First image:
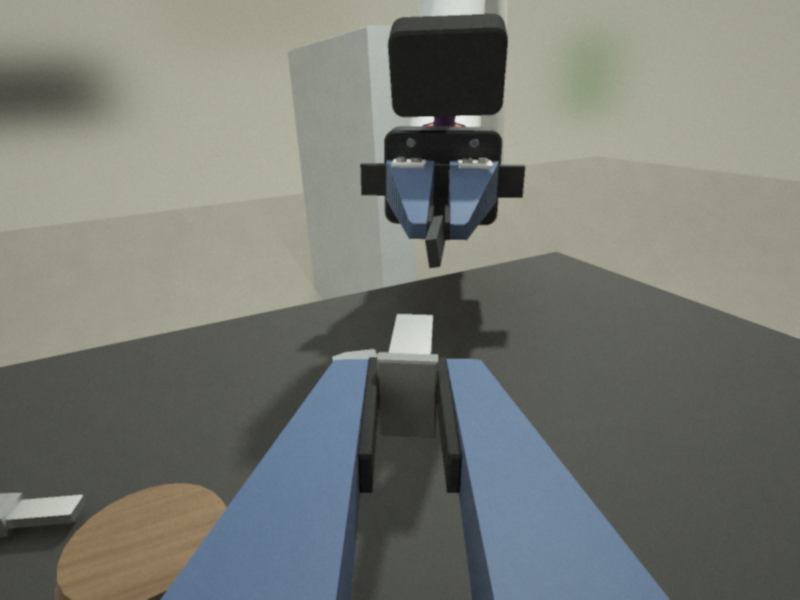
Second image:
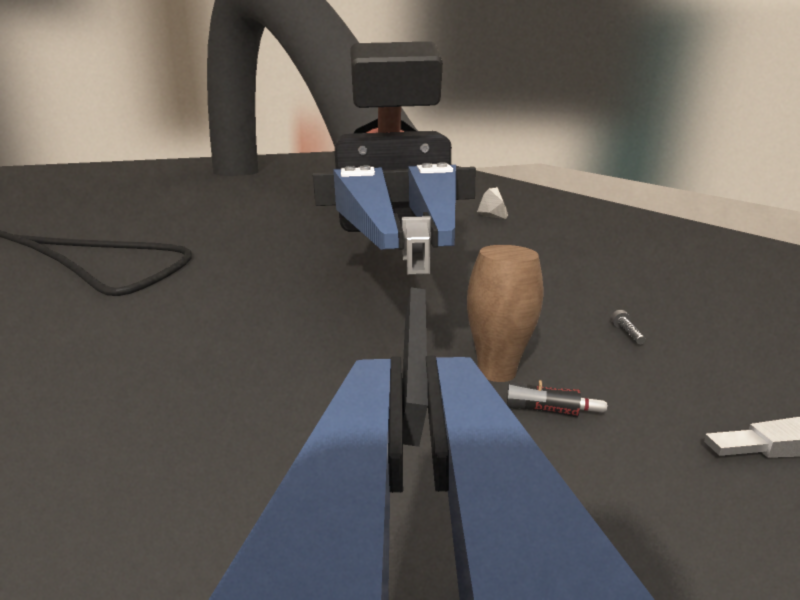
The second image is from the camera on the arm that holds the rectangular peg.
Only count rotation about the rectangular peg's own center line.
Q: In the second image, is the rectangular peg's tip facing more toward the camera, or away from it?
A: away
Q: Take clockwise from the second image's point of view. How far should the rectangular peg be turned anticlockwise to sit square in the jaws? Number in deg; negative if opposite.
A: 10
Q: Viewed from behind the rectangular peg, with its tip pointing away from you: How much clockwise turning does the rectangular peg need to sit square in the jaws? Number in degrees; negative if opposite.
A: -10
